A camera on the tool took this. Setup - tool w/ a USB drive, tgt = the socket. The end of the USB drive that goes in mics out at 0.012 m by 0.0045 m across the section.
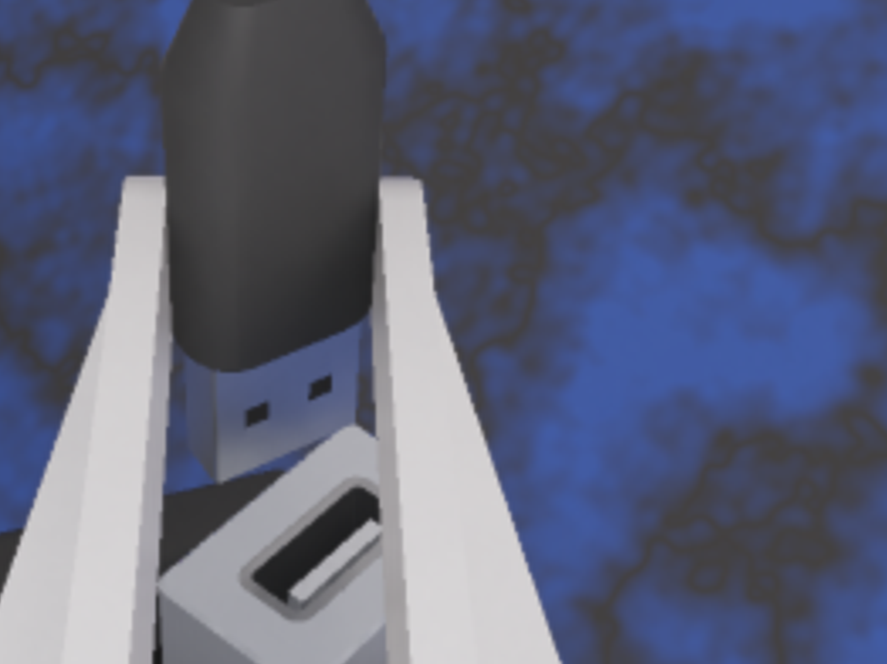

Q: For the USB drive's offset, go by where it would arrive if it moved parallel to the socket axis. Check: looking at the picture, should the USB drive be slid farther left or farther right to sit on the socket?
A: Farther right
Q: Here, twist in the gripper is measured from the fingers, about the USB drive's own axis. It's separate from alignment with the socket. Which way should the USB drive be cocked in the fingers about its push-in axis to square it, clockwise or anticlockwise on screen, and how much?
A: clockwise, 31°
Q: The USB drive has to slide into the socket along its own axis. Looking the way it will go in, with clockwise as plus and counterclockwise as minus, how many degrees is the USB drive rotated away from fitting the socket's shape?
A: +17°
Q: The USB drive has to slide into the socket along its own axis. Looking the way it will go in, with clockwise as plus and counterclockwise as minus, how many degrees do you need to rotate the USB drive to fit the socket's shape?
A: -17°
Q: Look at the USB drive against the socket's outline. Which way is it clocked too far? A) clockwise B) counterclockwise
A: A
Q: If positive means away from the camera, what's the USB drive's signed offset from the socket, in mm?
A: +2.4 mm
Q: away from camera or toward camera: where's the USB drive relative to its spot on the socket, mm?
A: away from camera, 2.4 mm
